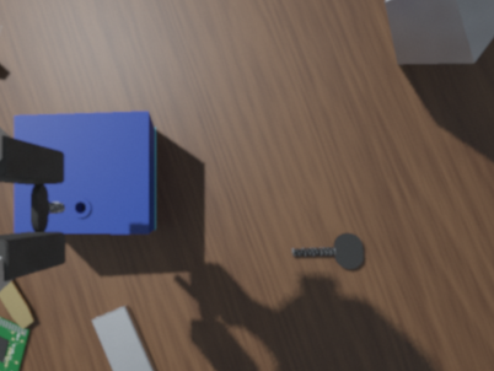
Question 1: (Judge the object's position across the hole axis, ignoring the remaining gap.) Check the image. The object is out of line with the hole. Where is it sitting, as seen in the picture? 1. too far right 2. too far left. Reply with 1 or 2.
2
